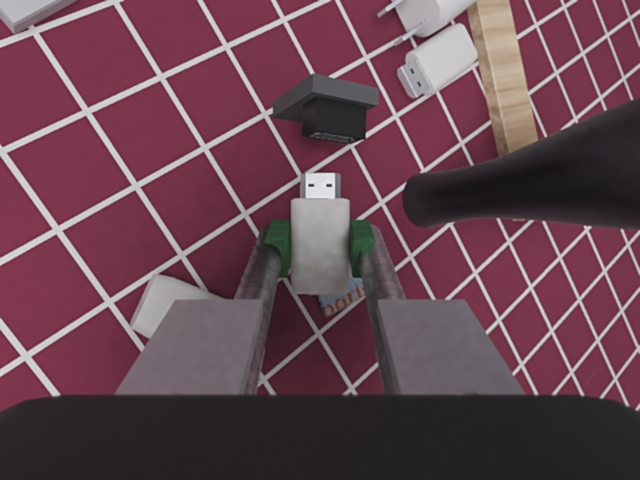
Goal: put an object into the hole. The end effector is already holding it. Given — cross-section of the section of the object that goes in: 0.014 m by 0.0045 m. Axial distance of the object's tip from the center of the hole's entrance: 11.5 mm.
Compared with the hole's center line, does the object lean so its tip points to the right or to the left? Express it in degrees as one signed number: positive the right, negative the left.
-1
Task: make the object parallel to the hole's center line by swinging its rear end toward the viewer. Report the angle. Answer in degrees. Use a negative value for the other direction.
2
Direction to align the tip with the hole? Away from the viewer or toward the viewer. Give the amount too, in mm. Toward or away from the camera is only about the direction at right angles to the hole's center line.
6 mm toward
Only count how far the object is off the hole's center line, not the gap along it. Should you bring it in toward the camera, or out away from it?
In toward the camera
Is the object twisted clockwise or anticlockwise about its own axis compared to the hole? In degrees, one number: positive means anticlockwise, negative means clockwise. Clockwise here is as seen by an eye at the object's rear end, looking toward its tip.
28
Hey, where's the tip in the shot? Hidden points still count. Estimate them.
(320, 173)
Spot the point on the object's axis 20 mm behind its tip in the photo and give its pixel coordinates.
(320, 231)
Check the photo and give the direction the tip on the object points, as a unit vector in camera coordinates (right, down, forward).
[0.01, -1.00, 0.02]
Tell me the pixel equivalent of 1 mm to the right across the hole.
2.9
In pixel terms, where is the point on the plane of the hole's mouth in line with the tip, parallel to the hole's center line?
(321, 141)
